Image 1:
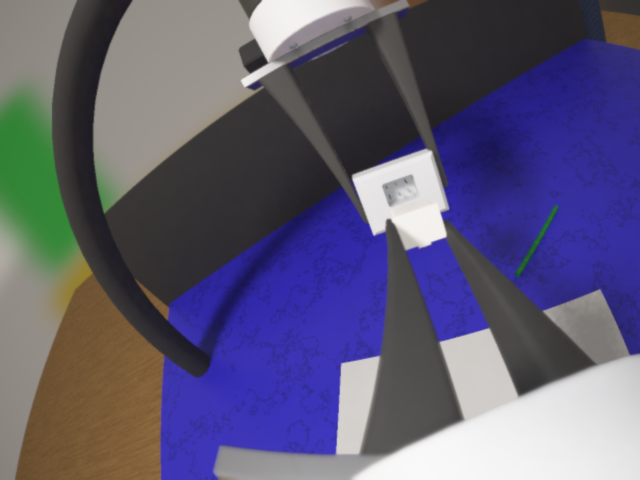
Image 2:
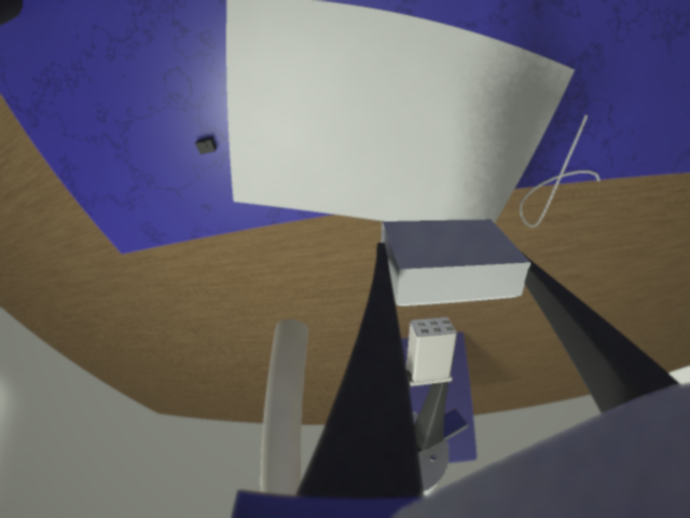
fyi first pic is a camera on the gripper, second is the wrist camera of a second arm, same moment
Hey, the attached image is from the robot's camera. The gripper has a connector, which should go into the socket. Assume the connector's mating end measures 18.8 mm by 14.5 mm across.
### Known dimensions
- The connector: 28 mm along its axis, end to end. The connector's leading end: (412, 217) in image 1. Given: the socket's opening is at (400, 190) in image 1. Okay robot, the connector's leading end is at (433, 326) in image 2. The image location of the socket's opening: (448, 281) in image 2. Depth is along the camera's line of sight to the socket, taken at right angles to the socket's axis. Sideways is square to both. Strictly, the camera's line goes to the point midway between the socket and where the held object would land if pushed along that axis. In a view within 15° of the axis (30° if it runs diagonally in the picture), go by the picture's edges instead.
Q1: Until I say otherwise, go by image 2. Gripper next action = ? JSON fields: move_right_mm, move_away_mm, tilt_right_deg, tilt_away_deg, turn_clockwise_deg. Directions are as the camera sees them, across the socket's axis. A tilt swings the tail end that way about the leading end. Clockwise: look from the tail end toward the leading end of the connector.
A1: {"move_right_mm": 3.0, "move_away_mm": -6.3, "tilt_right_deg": -3, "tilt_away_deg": 9, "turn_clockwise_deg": -1}
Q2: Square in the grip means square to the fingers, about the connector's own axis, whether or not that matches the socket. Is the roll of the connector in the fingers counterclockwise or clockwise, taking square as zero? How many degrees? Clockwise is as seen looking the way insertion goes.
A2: Counterclockwise, 21°
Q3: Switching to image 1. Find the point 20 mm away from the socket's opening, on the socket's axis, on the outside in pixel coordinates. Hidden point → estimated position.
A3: (406, 199)
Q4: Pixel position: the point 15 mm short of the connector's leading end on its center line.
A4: (415, 222)
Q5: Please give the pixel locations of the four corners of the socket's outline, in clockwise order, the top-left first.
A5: (381, 184), (412, 173), (420, 197), (389, 208)
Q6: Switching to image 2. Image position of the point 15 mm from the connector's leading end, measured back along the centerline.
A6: (430, 353)
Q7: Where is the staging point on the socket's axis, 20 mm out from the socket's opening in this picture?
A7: (441, 320)
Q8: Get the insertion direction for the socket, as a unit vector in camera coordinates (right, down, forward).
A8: [0.00, -0.86, -0.51]
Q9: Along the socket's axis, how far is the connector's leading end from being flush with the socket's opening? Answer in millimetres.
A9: 29.6 mm
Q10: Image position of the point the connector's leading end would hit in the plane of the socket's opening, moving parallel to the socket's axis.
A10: (442, 272)
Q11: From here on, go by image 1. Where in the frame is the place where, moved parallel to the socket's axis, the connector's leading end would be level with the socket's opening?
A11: (403, 202)
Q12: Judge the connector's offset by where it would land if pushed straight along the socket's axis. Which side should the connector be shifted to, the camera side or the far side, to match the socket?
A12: The camera side, 6.7 mm.
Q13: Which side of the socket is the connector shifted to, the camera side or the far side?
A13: The far side, 6.7 mm.
